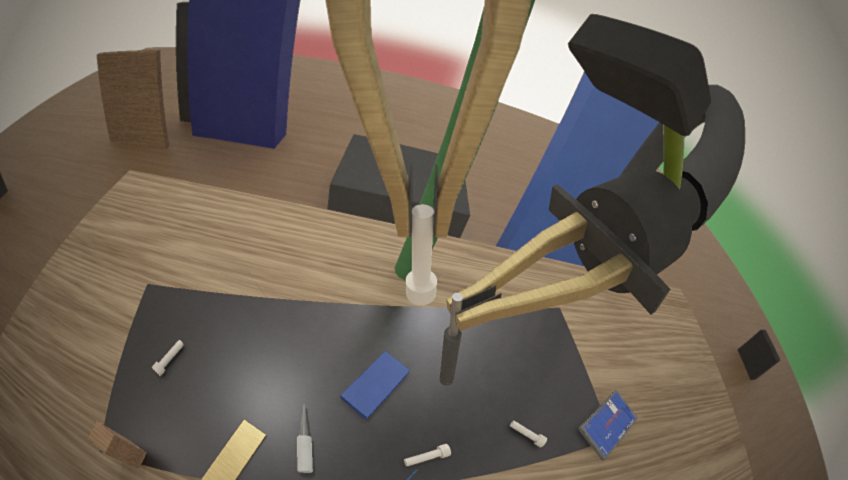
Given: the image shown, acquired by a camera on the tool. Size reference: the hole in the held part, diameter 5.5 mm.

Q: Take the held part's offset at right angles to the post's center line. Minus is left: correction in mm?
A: 18 mm
